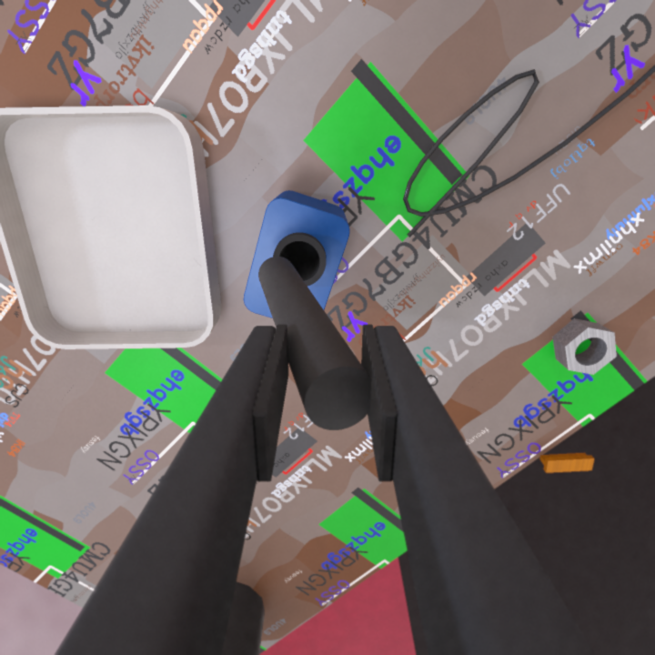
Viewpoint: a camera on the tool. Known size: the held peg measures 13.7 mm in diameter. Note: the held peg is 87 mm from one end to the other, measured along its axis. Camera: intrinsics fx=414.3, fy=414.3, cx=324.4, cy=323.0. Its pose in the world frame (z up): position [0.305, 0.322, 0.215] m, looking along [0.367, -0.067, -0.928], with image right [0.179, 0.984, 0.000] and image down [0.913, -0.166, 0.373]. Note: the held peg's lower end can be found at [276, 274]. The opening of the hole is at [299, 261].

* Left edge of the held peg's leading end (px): [258, 275]
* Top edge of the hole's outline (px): [298, 240]
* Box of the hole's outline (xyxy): [278, 241, 319, 281]
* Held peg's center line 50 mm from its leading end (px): [302, 324]
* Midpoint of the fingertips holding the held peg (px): [324, 349]
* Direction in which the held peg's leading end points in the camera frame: [-0.24, -0.37, 0.90]
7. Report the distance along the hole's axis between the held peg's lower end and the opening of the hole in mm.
Unclear when looking along the axis: about 5 to 24 mm. A look from the side would settle it.
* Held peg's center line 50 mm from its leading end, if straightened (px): [256, 324]
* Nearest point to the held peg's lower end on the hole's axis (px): [296, 272]
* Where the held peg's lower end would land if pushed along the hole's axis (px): [281, 263]
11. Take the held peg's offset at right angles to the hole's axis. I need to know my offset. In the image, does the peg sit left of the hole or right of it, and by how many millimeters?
Left of it, 7 mm
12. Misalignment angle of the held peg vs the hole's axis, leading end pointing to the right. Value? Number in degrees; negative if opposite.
-14
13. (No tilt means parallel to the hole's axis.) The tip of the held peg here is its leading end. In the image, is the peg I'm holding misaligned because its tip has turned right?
No
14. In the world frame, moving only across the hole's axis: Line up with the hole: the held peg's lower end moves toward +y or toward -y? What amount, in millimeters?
+y, 7 mm
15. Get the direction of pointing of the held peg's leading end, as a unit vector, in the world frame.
[-0.05, -0.23, -0.97]
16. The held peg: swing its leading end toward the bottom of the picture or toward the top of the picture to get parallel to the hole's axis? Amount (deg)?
Down, 1°
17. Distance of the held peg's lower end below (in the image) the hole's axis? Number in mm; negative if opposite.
1
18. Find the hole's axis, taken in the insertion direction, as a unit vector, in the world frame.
[0.00, 0.00, -1.00]
